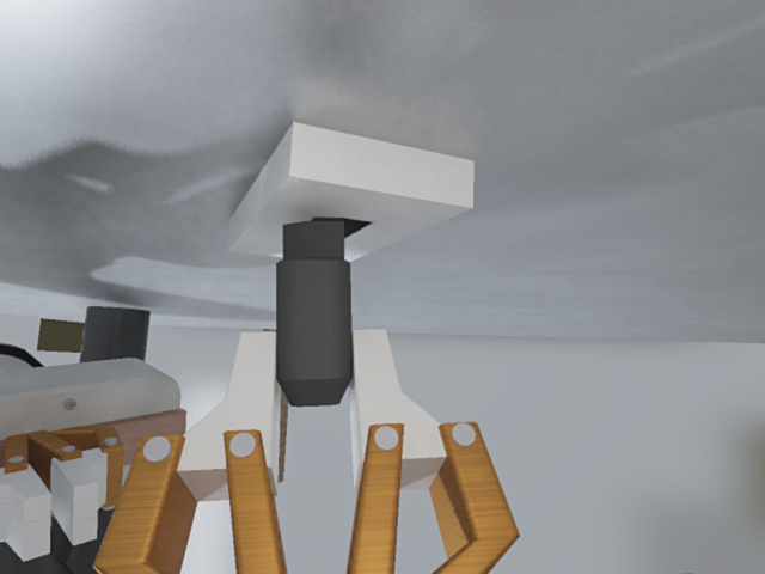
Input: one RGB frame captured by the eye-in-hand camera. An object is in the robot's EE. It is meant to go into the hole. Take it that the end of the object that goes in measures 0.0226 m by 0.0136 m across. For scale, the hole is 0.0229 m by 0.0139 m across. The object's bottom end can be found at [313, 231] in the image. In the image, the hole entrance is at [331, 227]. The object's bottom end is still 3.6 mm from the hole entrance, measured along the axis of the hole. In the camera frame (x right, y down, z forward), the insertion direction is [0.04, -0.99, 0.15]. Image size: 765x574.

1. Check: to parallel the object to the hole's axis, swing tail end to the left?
Yes
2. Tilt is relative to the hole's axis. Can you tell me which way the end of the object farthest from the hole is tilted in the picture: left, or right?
Right
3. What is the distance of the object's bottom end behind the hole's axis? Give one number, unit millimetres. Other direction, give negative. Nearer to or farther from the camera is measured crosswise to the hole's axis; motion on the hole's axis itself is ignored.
-9.5
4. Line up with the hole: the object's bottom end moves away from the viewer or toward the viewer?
Away
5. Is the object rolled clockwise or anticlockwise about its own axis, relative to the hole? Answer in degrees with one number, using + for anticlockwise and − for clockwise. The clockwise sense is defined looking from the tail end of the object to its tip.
16.5
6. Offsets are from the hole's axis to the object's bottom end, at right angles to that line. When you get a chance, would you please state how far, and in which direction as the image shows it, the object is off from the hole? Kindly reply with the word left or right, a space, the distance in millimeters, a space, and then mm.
left 4.5 mm
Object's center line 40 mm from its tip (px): [315, 402]
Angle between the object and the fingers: 29.4 degrees
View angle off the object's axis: 77.7 degrees
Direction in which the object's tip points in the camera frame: [-0.03, -0.99, 0.12]
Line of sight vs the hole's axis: 76.3 degrees
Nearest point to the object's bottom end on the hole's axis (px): [330, 241]
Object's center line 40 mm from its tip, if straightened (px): [302, 402]
